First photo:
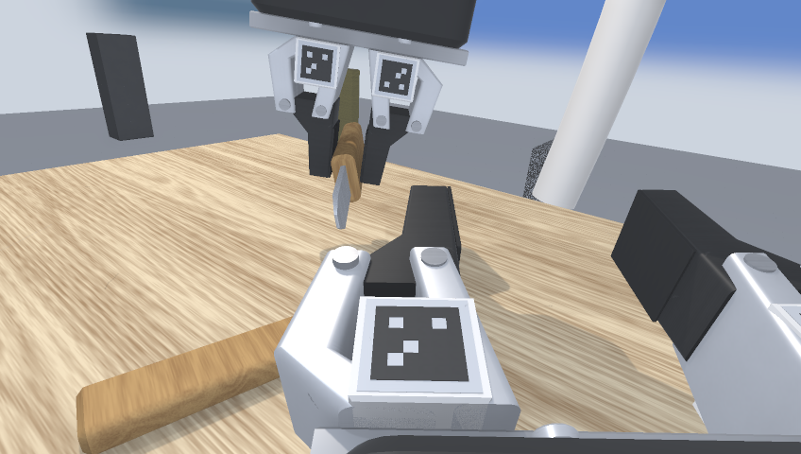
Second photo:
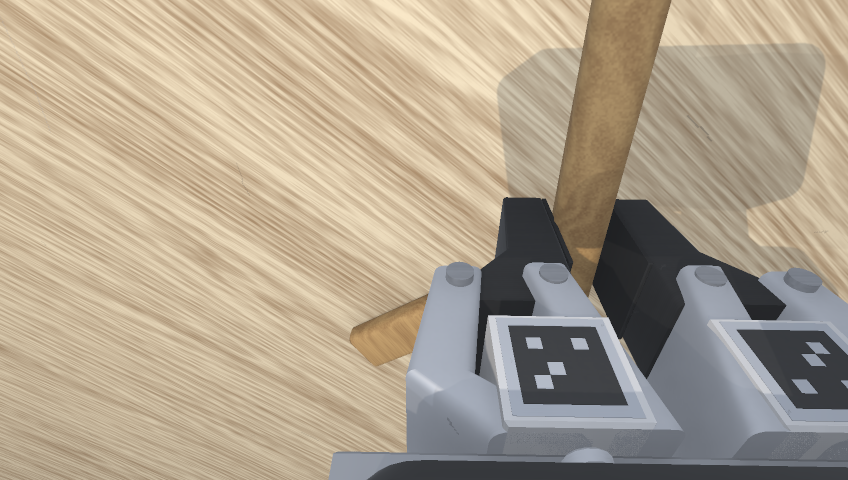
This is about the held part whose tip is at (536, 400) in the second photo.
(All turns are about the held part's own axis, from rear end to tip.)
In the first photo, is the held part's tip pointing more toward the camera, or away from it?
toward

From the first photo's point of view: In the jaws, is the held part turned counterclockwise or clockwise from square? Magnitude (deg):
16° counterclockwise

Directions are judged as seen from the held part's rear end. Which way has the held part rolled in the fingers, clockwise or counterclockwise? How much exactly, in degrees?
16° clockwise

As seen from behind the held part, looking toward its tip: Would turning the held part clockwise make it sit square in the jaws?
no

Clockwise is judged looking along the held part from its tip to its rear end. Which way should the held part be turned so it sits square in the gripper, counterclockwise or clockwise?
clockwise
